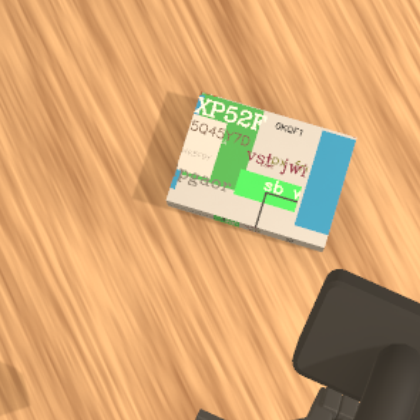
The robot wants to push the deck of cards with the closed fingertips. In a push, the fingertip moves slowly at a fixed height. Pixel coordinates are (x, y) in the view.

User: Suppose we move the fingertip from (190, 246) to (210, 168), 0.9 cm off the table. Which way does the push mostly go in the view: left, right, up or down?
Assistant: up

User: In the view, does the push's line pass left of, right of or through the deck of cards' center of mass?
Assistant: Left of it

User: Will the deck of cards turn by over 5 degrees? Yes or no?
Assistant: Yes
